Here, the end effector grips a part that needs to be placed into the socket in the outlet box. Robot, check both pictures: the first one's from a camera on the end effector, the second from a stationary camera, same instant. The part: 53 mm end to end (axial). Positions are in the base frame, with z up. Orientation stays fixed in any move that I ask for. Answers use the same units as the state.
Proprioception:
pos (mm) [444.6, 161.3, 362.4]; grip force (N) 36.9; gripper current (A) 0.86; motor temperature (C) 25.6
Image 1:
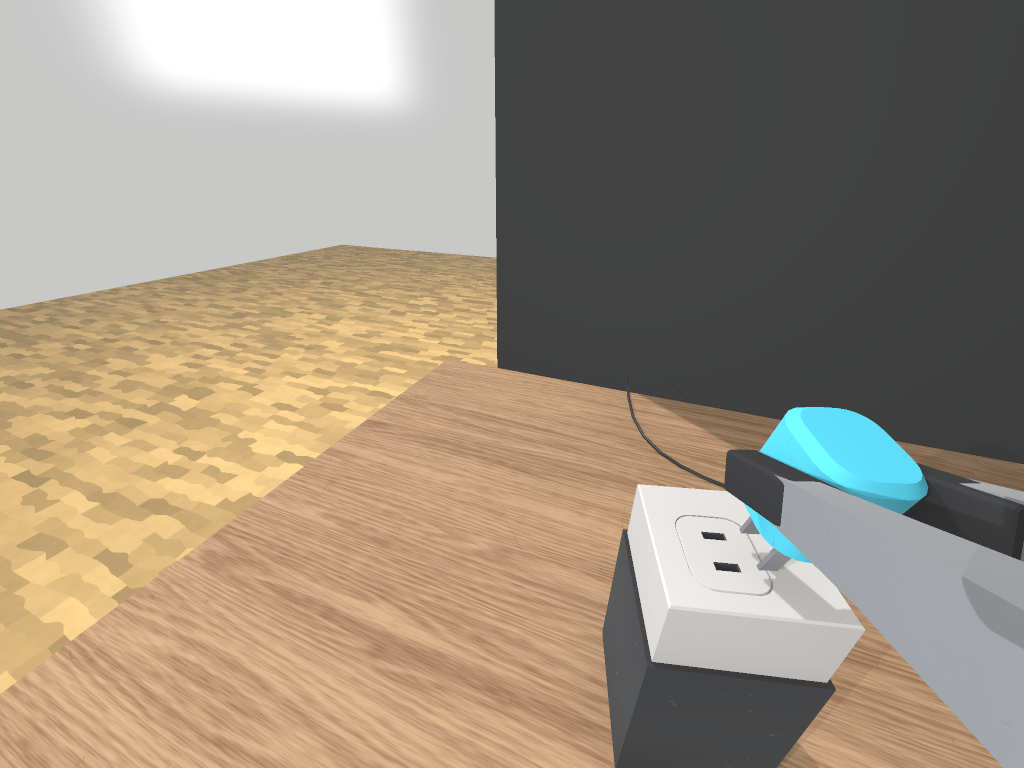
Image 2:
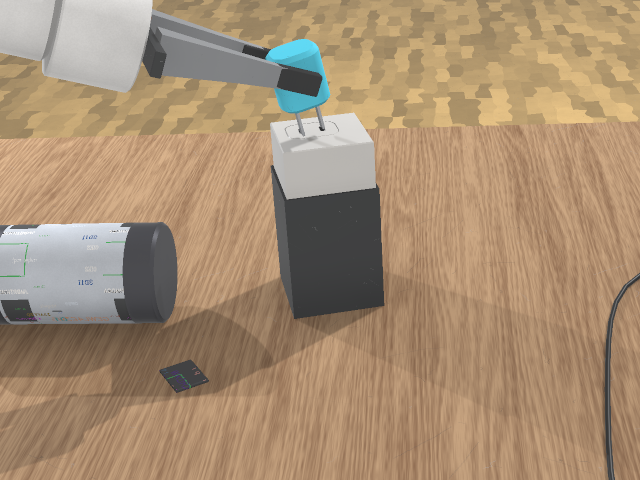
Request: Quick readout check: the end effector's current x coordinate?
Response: 444.6
